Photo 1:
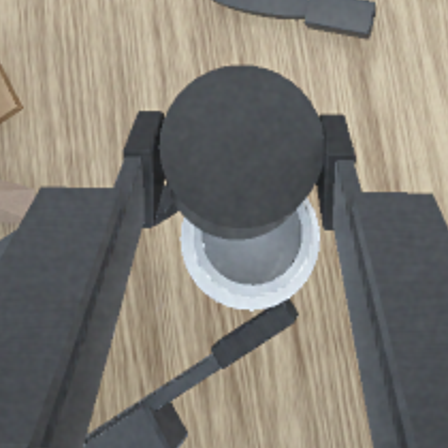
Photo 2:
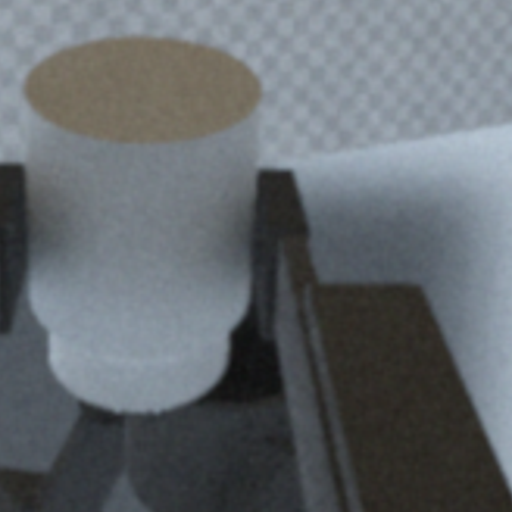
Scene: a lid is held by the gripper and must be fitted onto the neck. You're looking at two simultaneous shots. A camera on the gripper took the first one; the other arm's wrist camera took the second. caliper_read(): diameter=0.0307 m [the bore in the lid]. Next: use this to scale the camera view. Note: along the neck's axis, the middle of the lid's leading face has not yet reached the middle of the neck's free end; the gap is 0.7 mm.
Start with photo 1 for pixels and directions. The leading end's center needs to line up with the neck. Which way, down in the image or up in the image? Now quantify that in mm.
down, 15 mm

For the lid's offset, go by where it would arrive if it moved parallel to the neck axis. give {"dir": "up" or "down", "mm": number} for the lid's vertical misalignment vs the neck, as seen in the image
{"dir": "up", "mm": 15}

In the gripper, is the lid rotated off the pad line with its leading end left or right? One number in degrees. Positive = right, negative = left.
-3
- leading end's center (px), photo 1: (237, 166)
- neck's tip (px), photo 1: (251, 232)
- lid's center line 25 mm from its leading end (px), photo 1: (241, 146)
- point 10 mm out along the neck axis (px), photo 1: (253, 229)
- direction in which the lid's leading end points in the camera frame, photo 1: [-0.06, 0.31, 0.95]
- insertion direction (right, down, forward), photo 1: [-0.03, 0.30, 0.95]
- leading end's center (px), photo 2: (228, 337)
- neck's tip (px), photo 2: (138, 352)
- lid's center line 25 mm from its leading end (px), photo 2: (221, 447)
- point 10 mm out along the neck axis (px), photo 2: (138, 400)
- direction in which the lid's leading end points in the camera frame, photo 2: [0.04, -0.89, -0.45]
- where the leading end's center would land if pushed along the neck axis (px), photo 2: (228, 334)
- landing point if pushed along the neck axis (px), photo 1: (236, 167)

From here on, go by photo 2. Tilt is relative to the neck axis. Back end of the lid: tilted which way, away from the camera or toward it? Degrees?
Away from the camera, 2°
